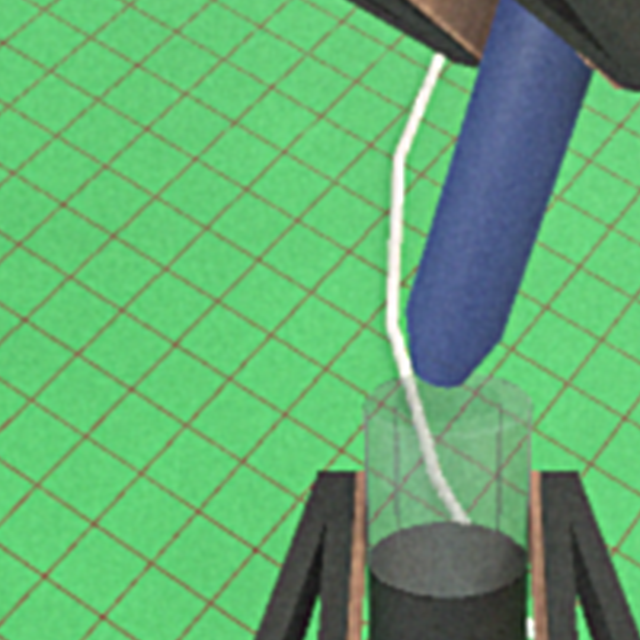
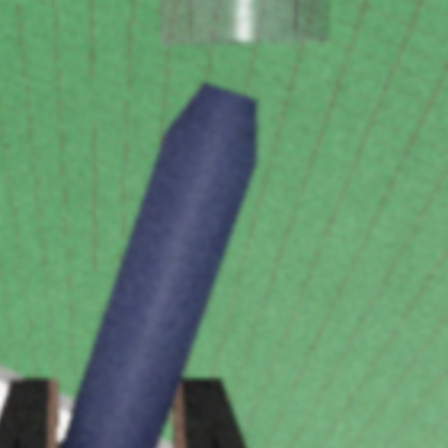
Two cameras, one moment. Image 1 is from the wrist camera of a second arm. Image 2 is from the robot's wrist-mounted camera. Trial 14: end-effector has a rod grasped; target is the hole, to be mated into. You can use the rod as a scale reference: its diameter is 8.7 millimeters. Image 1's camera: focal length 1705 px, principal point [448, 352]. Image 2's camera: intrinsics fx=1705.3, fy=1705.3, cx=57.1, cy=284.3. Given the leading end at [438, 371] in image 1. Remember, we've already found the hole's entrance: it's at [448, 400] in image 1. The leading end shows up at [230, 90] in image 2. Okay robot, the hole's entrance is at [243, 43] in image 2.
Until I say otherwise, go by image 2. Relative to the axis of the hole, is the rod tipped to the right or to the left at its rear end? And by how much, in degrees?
19 deg left

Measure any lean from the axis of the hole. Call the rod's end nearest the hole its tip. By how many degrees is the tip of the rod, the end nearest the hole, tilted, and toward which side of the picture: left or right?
19° to the right
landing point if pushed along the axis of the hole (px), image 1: [438, 415]
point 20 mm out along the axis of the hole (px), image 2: [241, 262]
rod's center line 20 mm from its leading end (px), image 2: [158, 300]
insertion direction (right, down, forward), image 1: [0.00, 0.93, 0.36]
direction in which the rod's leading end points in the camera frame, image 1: [-0.27, 0.82, 0.50]
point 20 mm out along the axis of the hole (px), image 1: [448, 184]
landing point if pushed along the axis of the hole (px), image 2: [230, 43]

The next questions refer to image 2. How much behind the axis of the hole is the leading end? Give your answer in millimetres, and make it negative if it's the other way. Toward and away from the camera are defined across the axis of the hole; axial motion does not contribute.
-3.4

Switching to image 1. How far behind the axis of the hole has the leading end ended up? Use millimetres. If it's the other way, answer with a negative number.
-3.5

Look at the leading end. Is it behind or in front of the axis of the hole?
in front

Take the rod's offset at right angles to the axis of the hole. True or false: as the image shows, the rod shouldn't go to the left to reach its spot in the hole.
True

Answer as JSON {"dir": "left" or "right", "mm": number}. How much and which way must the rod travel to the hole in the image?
{"dir": "right", "mm": 0.9}

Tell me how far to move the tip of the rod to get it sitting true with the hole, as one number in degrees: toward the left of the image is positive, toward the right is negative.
-16°
